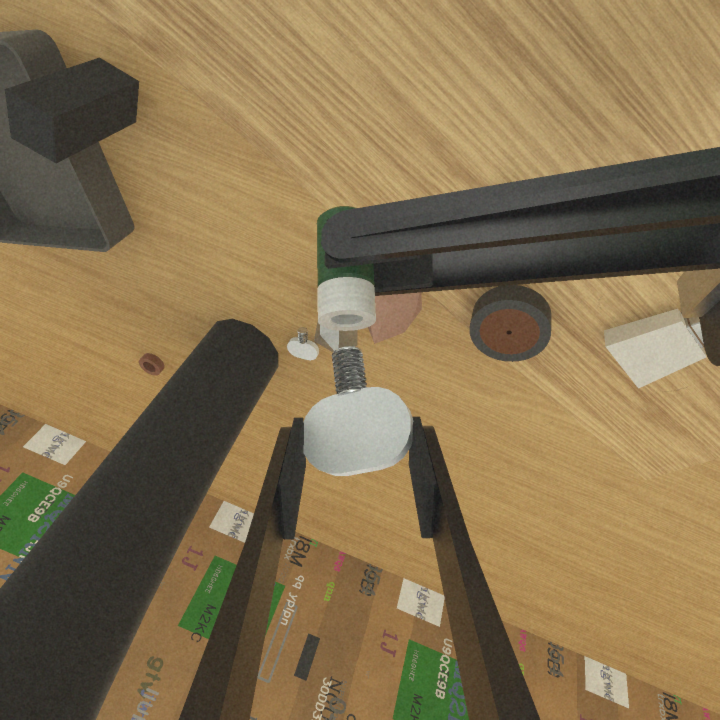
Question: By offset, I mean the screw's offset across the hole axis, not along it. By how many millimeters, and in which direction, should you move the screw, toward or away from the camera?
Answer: 6 mm away from the camera

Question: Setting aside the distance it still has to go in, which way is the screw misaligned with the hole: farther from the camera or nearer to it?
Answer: Nearer

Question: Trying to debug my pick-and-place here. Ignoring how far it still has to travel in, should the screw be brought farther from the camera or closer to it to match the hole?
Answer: Farther

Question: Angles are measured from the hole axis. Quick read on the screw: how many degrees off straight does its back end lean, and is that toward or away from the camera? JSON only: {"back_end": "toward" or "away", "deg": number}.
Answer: {"back_end": "toward", "deg": 8}

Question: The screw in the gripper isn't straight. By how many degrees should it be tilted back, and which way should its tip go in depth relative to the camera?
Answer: 8°, tip toward the camera

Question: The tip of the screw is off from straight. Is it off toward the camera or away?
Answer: away

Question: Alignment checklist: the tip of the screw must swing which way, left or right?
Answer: right

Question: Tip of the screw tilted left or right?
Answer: Left

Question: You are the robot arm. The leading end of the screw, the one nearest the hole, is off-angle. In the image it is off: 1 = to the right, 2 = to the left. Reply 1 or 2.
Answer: 2
